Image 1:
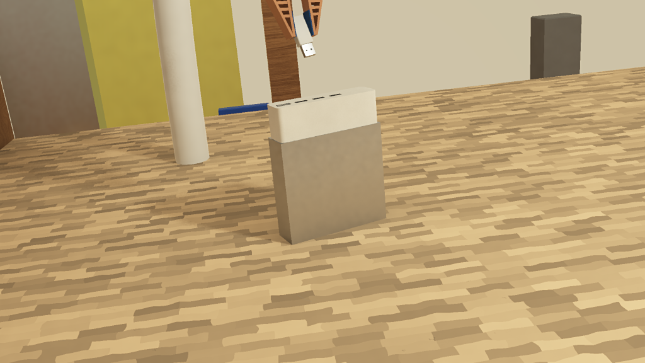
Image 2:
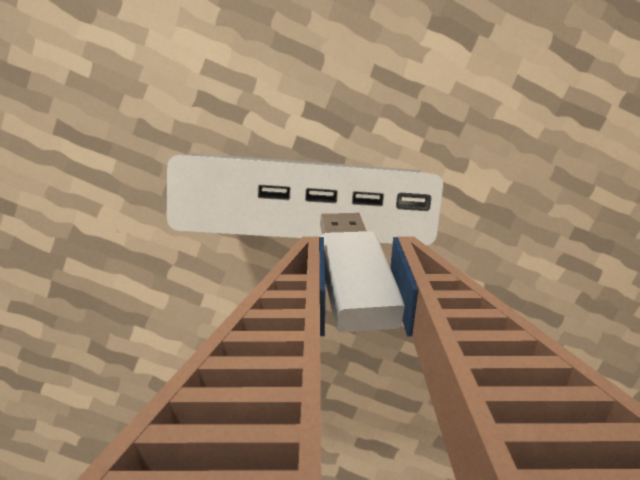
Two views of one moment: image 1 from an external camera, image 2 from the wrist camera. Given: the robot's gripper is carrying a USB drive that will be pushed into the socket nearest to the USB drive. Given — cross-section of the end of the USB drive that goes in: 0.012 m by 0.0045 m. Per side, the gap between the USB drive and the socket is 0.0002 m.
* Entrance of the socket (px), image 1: (318, 98)

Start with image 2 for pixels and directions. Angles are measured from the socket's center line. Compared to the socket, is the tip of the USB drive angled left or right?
Left.

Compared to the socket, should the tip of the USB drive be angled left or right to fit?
Right.

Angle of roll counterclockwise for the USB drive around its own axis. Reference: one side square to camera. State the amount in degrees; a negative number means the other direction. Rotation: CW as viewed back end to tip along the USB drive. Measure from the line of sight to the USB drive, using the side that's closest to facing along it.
-19
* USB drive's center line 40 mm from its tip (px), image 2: (370, 317)
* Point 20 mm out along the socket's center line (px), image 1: (316, 78)
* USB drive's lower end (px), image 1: (310, 56)
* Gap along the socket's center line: 41.9 mm
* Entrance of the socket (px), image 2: (321, 195)
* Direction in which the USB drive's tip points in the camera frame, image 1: [0.37, 0.93, -0.05]
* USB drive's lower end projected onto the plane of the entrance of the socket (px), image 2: (328, 204)

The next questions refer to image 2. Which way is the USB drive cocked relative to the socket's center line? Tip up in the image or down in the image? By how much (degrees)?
Up, 26°
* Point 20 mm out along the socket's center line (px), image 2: (325, 200)

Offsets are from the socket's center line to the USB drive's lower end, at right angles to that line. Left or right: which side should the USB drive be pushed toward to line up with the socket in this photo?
left

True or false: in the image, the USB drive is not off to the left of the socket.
True

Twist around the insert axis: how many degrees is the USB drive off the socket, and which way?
4°, counterclockwise

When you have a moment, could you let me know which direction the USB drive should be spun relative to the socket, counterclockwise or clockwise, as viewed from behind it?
Clockwise
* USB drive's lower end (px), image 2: (339, 218)
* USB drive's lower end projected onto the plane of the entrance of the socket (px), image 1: (314, 98)

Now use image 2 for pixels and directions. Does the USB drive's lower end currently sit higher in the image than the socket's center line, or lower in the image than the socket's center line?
Lower
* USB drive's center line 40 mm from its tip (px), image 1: (294, 18)
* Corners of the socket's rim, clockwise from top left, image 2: (306, 188), (337, 190), (336, 202), (305, 200)
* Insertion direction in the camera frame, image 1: [0.09, 0.95, 0.31]
